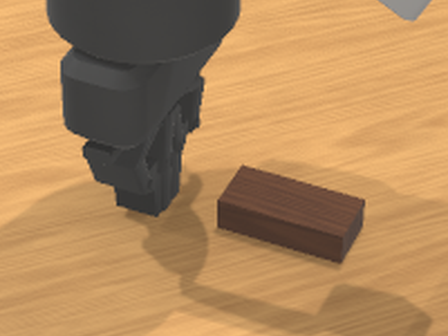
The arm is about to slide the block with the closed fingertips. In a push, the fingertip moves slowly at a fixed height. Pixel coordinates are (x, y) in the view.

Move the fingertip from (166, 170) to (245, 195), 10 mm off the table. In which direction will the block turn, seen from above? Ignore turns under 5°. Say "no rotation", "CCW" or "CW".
no rotation

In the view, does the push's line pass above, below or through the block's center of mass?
Through it

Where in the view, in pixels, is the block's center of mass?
(290, 213)

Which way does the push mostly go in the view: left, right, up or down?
right
